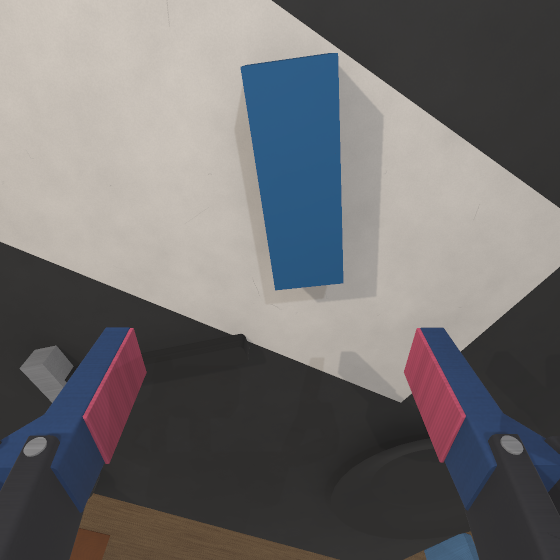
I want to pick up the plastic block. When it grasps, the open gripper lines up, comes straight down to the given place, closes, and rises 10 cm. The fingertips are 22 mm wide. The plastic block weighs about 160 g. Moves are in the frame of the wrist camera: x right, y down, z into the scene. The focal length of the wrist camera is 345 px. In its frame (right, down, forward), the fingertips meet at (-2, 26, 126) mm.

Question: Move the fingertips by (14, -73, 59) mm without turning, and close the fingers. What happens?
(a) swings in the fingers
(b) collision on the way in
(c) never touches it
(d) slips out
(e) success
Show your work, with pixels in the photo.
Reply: Open fingertips: (212, 192) and (395, 193)
Their height above the table: 30 mm
Way in: clear.
The fingers overlap it by 5 mm from their tips.
Width at the pads: 44 mm
Once gripped, the pads press on it about 5° from head-on.
Weight: about 160 g
Center of mass: (298, 183), 1 mm horizontally from the middle of where it's gripped
The pads can hold that.
Answer: e
